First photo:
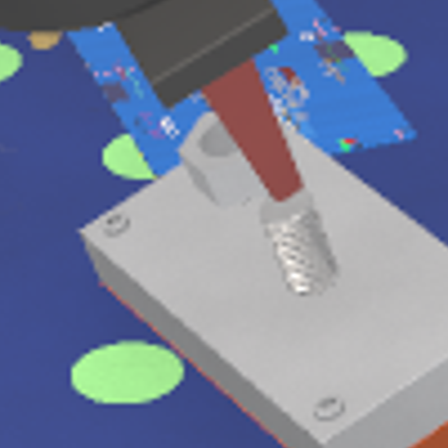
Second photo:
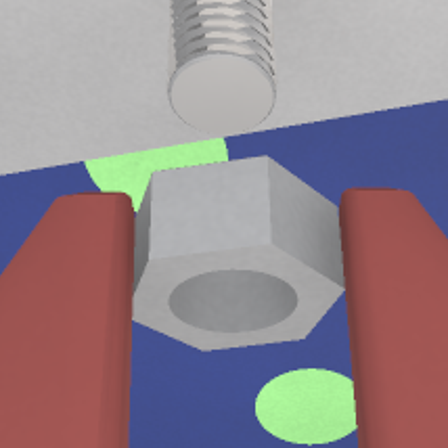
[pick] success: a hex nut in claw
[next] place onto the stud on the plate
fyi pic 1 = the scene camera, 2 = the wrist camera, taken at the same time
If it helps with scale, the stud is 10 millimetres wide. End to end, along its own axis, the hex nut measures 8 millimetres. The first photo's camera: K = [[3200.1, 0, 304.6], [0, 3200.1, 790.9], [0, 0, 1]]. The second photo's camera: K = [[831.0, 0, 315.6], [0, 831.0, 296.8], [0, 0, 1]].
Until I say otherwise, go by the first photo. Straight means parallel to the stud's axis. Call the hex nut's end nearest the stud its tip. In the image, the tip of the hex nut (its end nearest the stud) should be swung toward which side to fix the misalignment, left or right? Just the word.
left
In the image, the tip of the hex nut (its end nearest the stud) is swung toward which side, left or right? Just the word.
right
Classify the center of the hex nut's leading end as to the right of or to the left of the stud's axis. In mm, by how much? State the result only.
Left, 4.3 mm
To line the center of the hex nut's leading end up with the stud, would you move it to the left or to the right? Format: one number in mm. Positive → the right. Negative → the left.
4.3
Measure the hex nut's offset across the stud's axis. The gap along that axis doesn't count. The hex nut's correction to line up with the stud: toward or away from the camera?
Away
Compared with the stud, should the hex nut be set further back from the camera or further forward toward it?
Further back
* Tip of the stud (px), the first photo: x=285, y=204
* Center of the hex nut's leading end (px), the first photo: x=246, y=172
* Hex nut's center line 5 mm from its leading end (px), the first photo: x=235, y=151
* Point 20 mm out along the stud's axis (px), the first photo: x=251, y=114
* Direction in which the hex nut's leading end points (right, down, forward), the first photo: [0.34, 0.60, 0.73]
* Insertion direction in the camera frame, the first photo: [0.28, 0.63, 0.73]
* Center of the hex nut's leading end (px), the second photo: x=232, y=218
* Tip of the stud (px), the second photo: x=222, y=98
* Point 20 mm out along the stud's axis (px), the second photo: x=224, y=284
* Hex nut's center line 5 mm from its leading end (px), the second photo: x=233, y=266
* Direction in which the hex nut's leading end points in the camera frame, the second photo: [-0.06, -0.87, 0.49]
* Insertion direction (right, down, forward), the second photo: [-0.07, -0.84, 0.54]
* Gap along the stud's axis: 10.1 mm
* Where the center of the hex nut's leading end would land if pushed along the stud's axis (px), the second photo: x=230, y=133
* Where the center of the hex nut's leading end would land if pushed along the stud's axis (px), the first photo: x=263, y=216
